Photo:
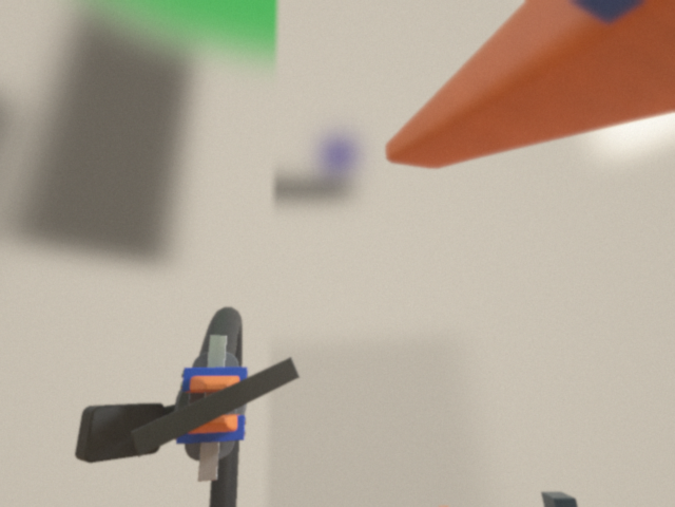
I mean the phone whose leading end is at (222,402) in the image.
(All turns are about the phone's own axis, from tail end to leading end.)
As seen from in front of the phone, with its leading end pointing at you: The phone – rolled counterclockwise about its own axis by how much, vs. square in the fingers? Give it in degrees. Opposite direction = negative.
+24
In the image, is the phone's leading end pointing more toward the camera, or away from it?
Toward
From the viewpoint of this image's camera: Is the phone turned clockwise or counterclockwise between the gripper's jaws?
Counterclockwise
